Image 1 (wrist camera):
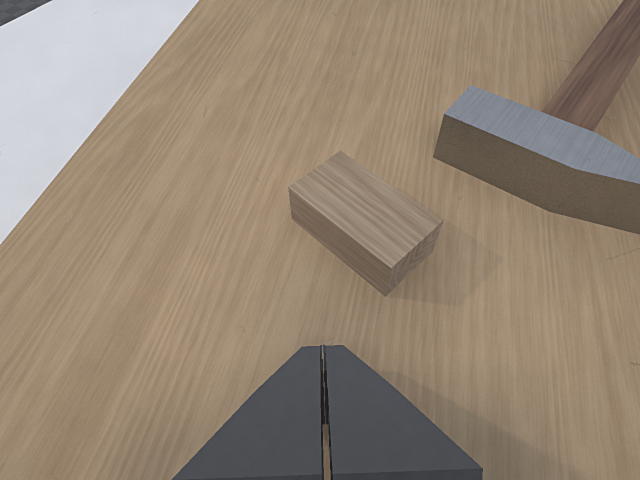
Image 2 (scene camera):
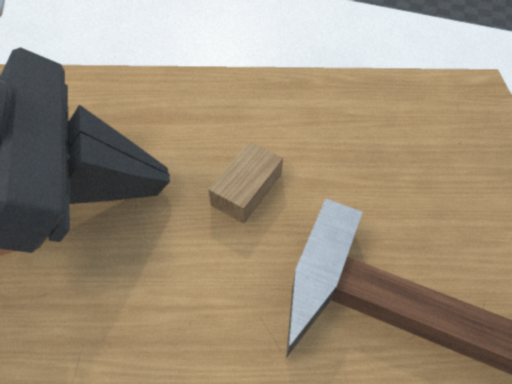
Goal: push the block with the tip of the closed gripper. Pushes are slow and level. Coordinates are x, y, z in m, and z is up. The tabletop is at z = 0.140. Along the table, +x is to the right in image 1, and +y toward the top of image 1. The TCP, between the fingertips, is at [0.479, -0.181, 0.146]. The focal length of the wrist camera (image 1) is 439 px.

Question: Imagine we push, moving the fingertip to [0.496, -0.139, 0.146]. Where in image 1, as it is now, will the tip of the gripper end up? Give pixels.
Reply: [370, 250]

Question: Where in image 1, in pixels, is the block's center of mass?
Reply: [361, 219]

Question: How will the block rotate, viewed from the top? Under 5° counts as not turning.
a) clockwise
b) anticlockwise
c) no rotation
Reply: b

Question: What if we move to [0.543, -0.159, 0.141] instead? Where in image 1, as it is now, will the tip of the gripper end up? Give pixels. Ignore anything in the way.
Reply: [517, 306]

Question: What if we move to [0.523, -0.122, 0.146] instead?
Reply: [442, 212]

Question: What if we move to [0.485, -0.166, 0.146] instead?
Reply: [343, 321]

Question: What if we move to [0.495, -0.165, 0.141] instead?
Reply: [371, 325]
